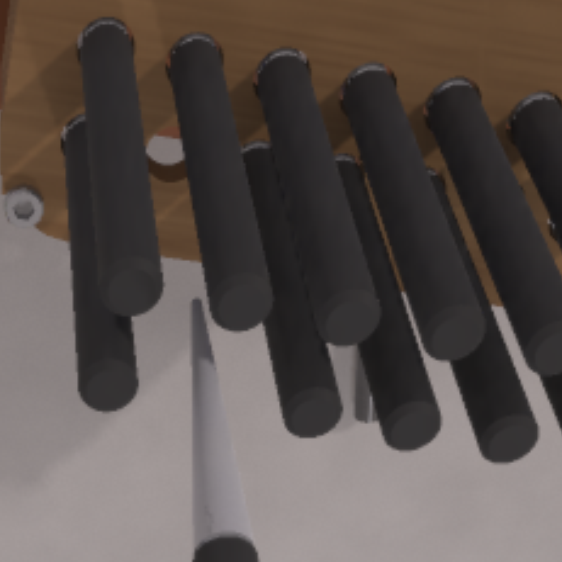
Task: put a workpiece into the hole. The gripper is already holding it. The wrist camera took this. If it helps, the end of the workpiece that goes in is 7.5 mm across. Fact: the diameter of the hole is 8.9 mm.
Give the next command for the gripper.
Move the workpiece 1.0 mm toward the camera. Then slide it straight in.
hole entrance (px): x=172, y=154
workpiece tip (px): x=196, y=303
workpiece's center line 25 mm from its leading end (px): x=208, y=410
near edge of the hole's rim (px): x=168, y=127
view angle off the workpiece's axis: 32°
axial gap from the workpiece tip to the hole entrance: 41.6 mm
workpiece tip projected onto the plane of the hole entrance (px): x=173, y=160
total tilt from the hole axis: 2°
